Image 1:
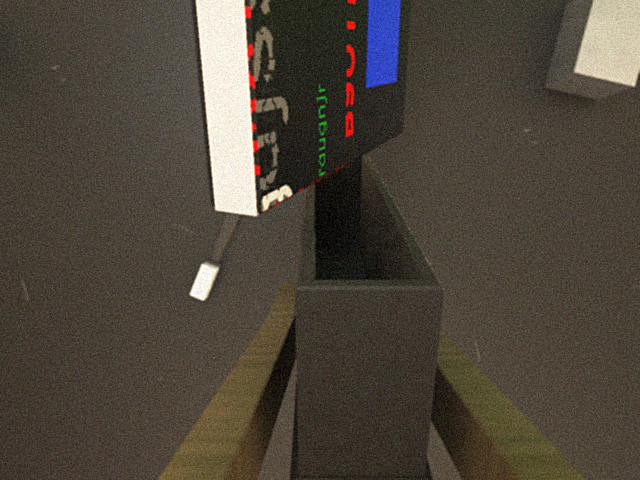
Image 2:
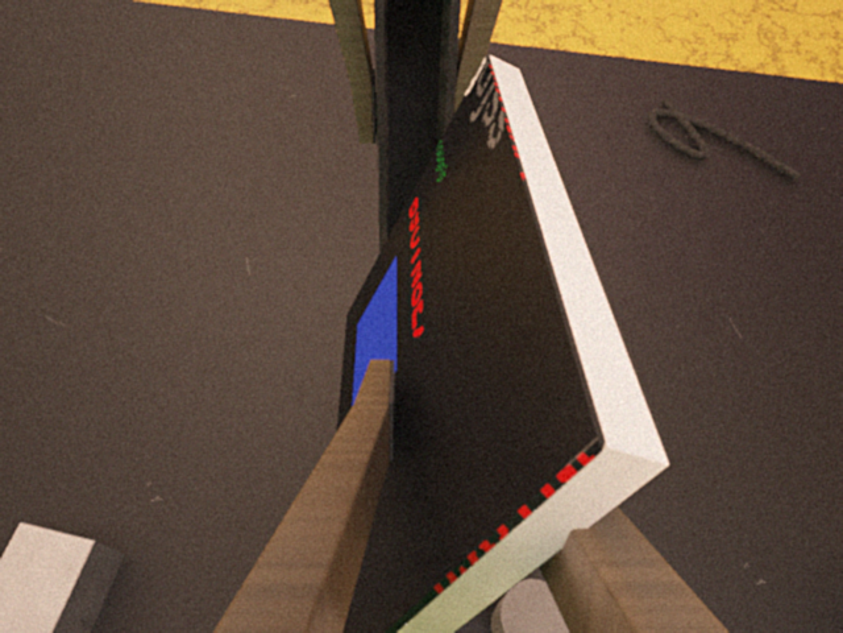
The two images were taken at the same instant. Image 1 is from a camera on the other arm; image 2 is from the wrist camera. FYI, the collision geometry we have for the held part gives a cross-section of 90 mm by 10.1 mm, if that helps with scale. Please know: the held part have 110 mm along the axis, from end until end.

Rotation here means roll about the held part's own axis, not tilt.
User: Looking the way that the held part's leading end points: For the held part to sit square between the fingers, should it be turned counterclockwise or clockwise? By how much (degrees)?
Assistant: Counterclockwise, 24.2°
